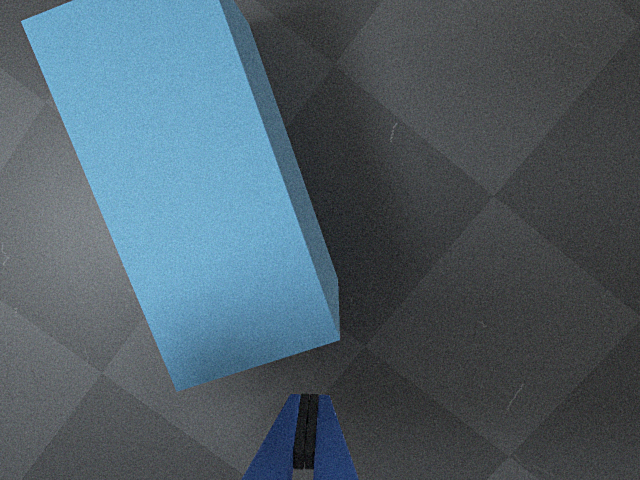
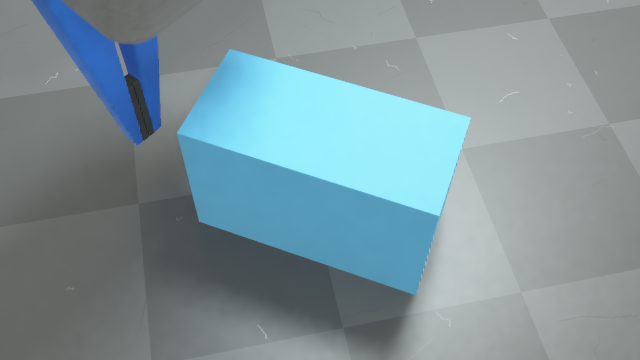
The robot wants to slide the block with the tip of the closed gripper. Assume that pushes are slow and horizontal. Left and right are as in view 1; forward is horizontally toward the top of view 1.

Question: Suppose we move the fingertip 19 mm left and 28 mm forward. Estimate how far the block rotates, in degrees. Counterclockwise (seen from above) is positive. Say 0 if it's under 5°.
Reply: -13

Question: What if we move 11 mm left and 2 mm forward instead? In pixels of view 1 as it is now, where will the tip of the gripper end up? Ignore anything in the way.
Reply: (264, 392)

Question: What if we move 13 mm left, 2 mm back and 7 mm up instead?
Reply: (253, 422)
